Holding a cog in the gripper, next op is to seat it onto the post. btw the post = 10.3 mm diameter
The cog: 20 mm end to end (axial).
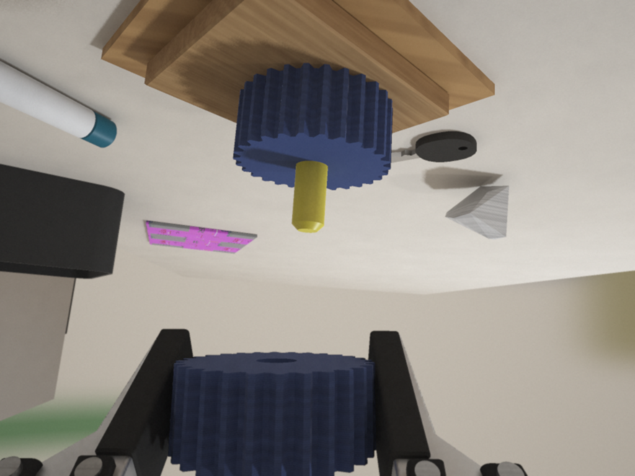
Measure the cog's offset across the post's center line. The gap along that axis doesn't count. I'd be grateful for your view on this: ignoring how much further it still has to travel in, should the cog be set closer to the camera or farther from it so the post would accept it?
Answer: farther
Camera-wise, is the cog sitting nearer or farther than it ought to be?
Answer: nearer
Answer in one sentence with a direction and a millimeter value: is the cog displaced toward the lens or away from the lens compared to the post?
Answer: It is displaced 15.8 mm toward the lens.
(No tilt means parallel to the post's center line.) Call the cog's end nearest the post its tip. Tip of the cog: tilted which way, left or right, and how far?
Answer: 3° to the left
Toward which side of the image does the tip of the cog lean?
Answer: Left
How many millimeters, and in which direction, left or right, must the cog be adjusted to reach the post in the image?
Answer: 6.0 mm, right
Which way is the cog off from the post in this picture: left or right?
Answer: left
